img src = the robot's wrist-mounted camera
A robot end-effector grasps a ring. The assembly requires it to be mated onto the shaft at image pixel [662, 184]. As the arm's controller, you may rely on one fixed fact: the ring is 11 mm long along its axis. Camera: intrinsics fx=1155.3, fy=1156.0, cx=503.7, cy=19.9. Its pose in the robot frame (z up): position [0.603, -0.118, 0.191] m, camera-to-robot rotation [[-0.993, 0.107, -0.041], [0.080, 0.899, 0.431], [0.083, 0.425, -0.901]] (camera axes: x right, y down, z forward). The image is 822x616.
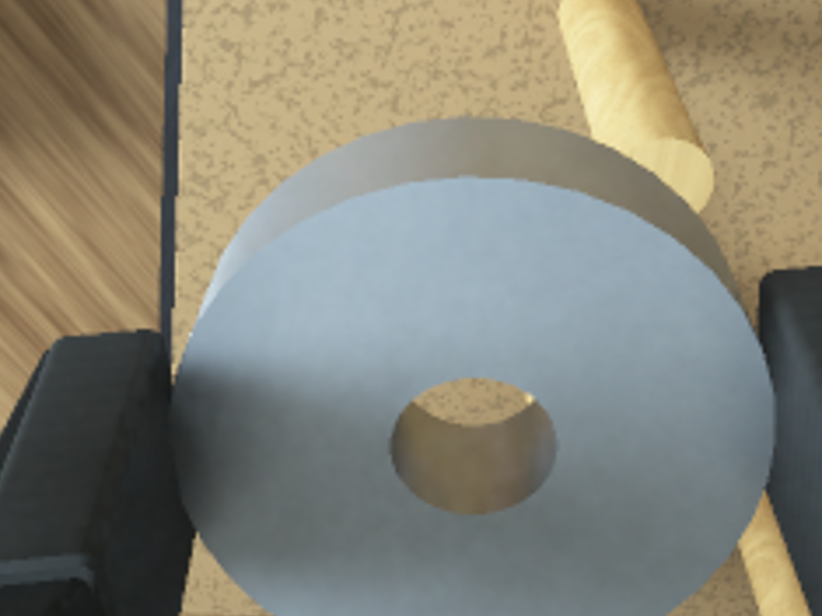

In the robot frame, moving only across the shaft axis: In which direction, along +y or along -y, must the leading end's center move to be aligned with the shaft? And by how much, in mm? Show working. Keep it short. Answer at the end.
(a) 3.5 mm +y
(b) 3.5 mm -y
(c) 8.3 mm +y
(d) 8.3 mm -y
Move right ≈ 22.8 mm, along [-0.99, -0.14, 0.00]
Move to the far side ≈ 11.6 mm, along [-0.14, 0.99, 0.00]
y: 22.8 × -0.14 + 11.6 × 0.99 = 8.3 mm
Final answer: c

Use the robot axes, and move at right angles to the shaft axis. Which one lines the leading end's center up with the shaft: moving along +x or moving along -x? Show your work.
Move right ≈ 22.8 mm, along [-0.99, -0.14, 0.00]
Move to the far side ≈ 11.6 mm, along [-0.14, 0.99, 0.00]
x: 22.8 × -0.99 + 11.6 × -0.14 = -24.2 mm
Final answer: -x

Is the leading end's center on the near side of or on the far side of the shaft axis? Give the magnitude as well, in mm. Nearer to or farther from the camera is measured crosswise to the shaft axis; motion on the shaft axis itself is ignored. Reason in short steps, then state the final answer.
Leading end at (474, 363), shaft at (662, 184)
Gap along the axis ≈ 36.3 mm
Pushed straight on, it lands at (455, 147)
Its miss has a component of 82.7 px to the near side
Scale that way ≈ 7.11 px/mm
Offset = 82.7 / 7.11 = 11.6 mm
Final answer: Near side, 11.6 mm

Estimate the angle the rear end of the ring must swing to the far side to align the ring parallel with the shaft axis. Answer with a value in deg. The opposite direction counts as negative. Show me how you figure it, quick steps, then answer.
If it were straight, the ring would be seen about 42° from end-on
It's seen about 36° from end-on
Its rear end leans 42 - 36 = 6° to the near side, so its leading end points to the far side
Final answer: 6

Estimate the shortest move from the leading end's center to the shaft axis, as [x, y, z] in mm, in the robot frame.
[-24.2, 8.4, 0.0]

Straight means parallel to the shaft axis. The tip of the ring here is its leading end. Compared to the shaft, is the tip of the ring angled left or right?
Right.

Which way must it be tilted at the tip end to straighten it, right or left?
left

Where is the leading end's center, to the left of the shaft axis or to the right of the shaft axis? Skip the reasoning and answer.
Left

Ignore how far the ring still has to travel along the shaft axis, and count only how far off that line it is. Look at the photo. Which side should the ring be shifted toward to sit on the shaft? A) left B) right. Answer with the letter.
B

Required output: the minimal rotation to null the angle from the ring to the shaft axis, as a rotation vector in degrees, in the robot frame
[-6, -3, 0]

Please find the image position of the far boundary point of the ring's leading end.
(531, 569)

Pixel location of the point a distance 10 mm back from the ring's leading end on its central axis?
(474, 440)

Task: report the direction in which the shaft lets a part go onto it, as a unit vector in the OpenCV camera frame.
[-0.08, -0.42, 0.90]

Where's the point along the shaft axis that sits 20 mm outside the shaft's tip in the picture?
(701, 289)

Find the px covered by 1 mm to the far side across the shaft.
6.9

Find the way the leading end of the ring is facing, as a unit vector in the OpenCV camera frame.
[-0.02, -0.34, 0.94]

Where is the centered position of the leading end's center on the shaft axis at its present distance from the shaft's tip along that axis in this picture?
(743, 402)

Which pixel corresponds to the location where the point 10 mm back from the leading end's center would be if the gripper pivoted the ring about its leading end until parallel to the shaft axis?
(481, 449)
